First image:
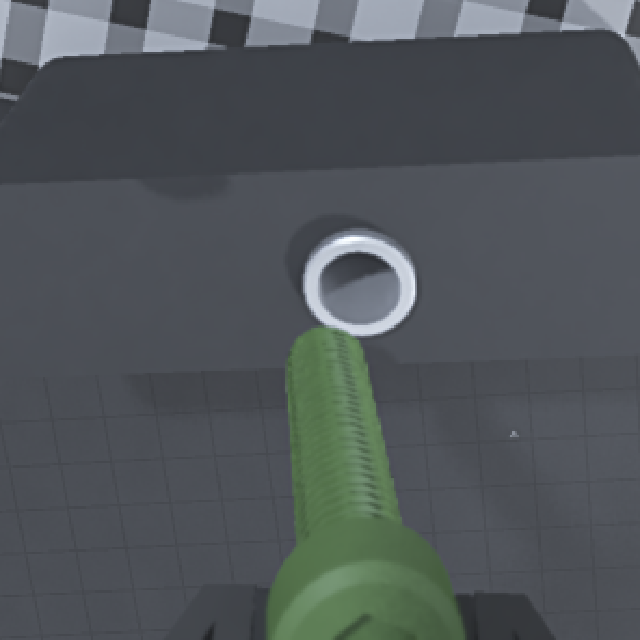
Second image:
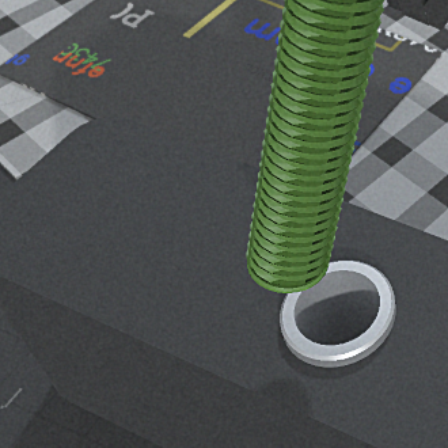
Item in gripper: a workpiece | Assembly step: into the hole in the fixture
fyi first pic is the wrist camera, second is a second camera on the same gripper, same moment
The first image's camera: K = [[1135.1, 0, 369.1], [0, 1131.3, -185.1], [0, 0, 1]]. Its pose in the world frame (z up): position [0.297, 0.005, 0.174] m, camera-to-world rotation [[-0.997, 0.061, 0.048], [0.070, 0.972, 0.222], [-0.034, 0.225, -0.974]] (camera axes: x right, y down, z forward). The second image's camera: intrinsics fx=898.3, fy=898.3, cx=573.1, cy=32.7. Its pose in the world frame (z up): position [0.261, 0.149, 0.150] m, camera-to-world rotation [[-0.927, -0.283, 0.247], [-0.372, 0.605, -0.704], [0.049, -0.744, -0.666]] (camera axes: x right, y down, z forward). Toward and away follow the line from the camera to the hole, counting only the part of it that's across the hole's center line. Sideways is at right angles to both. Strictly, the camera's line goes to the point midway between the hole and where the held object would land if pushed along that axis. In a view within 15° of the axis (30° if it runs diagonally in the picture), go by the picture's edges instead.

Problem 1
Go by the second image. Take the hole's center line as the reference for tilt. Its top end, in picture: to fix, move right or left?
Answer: left

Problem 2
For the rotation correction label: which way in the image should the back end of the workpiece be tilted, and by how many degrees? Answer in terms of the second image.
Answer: Left, 17°

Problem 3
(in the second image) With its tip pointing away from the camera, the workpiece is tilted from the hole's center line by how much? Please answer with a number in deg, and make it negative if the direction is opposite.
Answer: -4

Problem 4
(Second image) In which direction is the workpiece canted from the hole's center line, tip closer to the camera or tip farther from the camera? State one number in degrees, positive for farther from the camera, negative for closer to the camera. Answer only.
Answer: -4
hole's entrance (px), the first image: [359, 288]
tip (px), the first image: [325, 364]
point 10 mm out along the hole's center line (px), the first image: [355, 339]
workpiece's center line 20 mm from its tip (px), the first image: [337, 447]
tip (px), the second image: [287, 264]
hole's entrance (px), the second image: [337, 306]
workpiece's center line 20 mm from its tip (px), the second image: [309, 140]
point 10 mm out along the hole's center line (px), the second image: [327, 263]
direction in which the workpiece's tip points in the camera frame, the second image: [-0.28, 0.82, 0.49]
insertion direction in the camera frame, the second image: [-0.05, 0.74, 0.67]
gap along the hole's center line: 11.0 mm
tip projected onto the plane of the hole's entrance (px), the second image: [301, 311]
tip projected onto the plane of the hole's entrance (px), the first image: [331, 306]
